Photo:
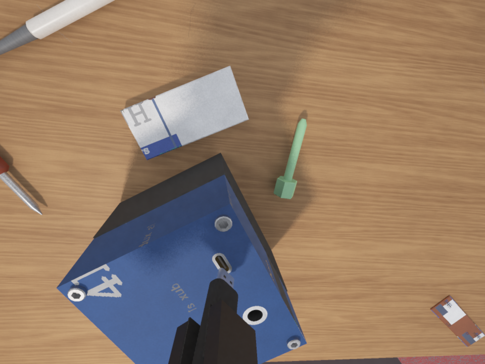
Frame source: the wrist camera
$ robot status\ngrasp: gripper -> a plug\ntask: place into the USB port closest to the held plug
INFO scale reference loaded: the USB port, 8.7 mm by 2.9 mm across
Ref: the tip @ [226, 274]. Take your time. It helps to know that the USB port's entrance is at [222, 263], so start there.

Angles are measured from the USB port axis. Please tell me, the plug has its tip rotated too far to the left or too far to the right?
Too far to the right.
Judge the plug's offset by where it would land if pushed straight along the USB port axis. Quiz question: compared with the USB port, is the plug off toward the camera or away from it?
Away from it
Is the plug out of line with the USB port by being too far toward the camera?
No
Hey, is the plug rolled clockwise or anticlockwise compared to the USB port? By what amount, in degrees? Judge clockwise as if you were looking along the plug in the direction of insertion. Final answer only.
13 degrees anticlockwise
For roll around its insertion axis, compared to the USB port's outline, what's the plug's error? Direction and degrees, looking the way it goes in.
Counterclockwise 13°
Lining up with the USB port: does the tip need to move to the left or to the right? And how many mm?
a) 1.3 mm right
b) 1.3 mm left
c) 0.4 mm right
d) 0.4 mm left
b
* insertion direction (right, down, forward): [-0.12, -0.36, 0.93]
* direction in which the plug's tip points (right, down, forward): [0.07, -0.44, 0.90]
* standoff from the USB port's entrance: 2.8 mm
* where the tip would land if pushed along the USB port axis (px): [225, 269]
